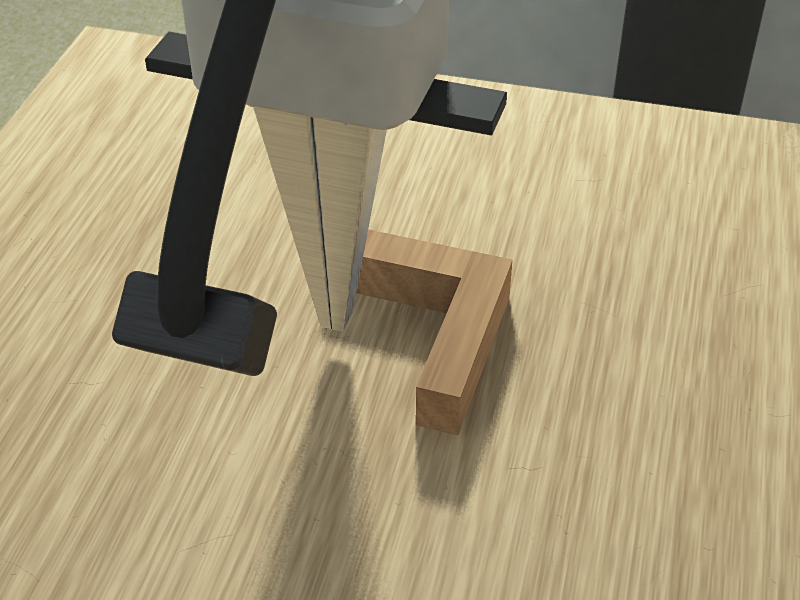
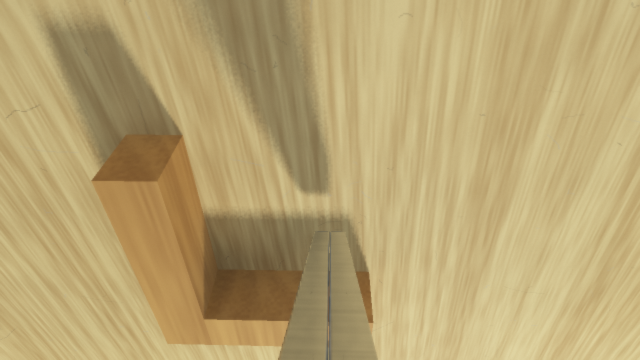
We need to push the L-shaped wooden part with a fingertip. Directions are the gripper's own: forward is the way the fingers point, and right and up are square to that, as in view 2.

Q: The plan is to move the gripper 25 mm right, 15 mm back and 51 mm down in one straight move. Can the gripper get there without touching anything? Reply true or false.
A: false

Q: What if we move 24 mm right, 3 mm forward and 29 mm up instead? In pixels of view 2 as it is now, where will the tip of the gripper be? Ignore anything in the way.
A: (408, 168)

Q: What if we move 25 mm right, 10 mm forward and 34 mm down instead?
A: (389, 281)

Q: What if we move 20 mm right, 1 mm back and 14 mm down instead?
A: (385, 270)
